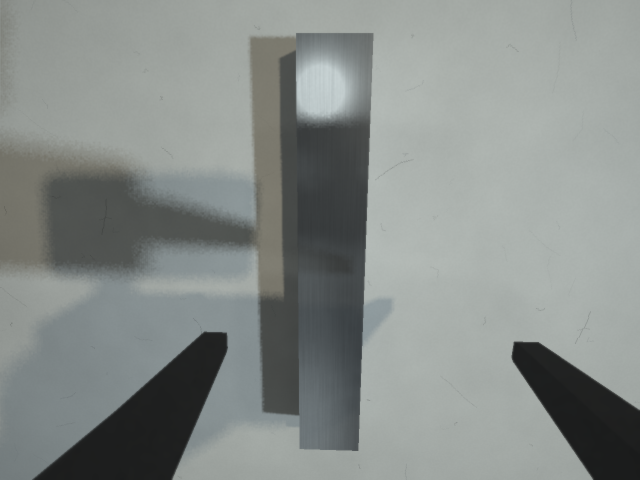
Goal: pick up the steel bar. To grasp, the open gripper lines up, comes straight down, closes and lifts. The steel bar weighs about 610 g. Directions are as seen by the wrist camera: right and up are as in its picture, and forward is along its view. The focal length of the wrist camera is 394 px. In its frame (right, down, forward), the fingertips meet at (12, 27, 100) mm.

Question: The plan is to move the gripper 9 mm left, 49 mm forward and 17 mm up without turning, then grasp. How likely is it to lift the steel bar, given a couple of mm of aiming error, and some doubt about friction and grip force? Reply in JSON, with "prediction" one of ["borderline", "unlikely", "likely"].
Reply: {"prediction": "likely"}

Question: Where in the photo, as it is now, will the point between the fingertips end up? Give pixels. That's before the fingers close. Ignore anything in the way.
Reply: (327, 265)

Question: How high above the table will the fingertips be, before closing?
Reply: 15 mm
